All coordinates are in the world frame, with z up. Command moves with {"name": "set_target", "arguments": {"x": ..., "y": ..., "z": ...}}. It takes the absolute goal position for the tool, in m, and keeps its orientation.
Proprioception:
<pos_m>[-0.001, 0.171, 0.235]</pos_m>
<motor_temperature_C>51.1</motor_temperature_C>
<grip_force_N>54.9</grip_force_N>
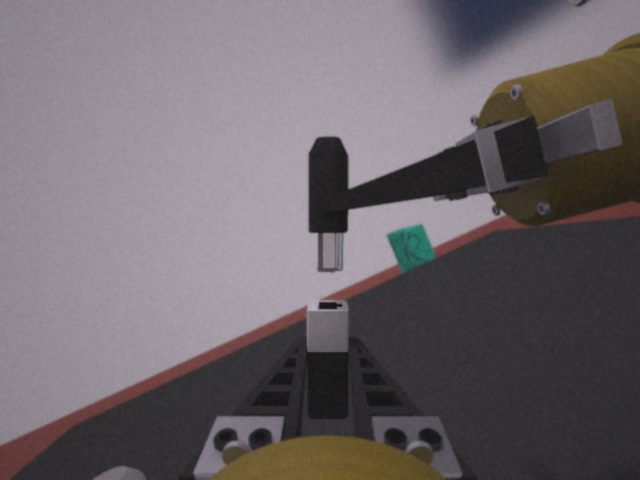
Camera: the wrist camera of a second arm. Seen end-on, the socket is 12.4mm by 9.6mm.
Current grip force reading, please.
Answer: 54.9 N
